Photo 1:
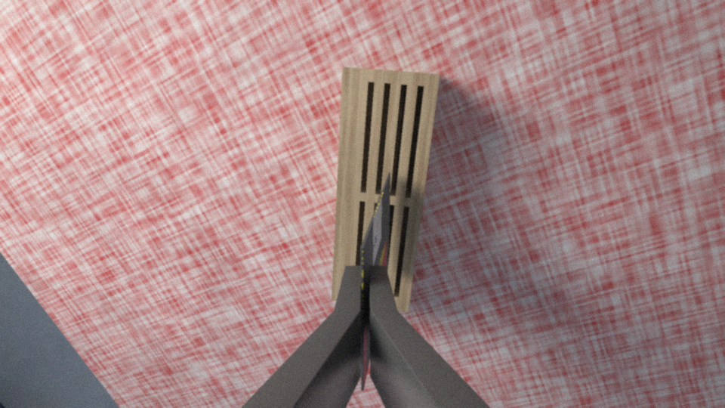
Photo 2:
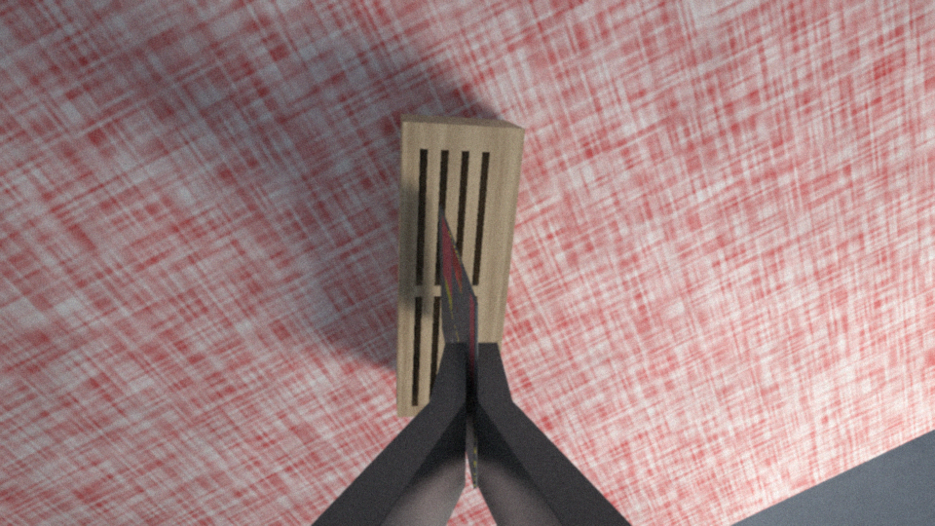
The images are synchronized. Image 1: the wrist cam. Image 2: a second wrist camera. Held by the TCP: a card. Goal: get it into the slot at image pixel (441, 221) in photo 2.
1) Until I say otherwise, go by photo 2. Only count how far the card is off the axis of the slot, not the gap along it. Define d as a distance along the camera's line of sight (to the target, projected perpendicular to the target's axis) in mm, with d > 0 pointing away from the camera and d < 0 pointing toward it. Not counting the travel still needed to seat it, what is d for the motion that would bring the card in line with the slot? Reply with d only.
-18.6

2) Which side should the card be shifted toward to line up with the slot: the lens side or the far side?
the lens side

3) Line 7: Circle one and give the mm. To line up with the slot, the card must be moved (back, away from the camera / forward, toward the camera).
Forward, toward the camera, 18.6 mm

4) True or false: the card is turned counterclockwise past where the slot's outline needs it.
True

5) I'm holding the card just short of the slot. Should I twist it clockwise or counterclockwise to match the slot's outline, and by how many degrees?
Clockwise, 4 degrees.

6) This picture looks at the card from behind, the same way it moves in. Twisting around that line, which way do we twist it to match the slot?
Clockwise.

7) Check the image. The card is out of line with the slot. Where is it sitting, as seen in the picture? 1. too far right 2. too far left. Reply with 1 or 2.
2

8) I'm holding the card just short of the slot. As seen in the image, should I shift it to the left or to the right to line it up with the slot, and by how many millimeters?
To the right, 5.4 mm
